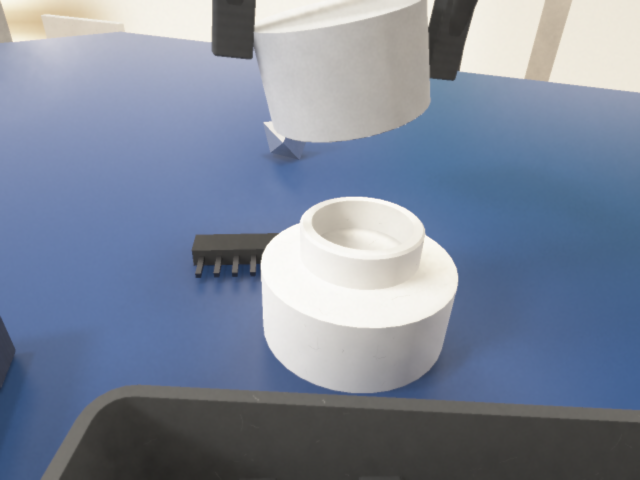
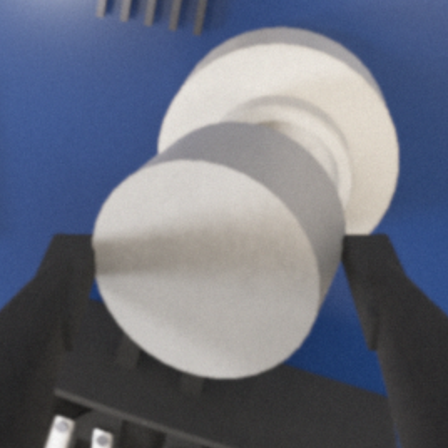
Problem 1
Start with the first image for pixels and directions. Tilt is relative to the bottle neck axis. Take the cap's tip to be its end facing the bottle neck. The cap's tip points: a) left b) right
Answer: b
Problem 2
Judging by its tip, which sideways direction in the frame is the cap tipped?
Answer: Right
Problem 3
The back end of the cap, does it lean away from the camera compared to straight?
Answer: No
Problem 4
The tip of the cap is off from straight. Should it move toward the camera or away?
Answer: toward
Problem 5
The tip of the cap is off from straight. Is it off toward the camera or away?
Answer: away
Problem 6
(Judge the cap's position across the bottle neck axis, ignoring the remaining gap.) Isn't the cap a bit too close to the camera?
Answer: No
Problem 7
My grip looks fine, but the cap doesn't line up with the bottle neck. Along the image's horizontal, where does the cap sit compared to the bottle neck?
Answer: To the left of it.
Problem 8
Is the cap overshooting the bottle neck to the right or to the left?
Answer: left
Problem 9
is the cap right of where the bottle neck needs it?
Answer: no
